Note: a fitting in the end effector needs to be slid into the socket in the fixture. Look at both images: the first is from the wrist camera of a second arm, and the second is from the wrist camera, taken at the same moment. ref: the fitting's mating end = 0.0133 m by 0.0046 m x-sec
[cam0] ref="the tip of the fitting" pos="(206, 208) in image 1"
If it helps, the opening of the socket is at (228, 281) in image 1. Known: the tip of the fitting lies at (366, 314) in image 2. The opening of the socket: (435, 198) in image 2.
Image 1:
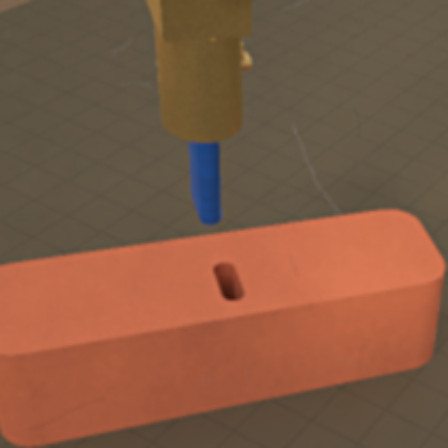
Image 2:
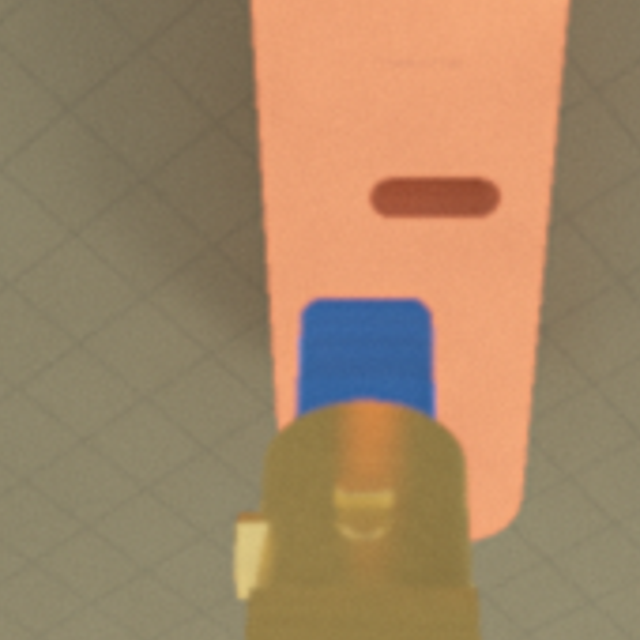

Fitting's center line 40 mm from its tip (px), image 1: (198, 37)
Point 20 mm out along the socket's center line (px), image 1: (226, 207)
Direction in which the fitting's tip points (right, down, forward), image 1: [-0.11, 0.79, 0.60]
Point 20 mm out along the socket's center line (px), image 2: (439, 320)
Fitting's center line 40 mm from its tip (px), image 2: (364, 617)
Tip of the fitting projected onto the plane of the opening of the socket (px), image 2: (367, 221)
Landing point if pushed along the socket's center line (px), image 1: (208, 264)

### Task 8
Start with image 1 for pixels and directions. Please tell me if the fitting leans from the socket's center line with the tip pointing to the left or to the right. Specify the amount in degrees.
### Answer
0°

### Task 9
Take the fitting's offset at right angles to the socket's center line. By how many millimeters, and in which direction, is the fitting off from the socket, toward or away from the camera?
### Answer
6.4 mm away from the camera

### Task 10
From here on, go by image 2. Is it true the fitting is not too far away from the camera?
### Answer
No

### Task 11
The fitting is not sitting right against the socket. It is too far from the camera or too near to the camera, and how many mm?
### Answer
Too far from the camera, by 2.7 mm.
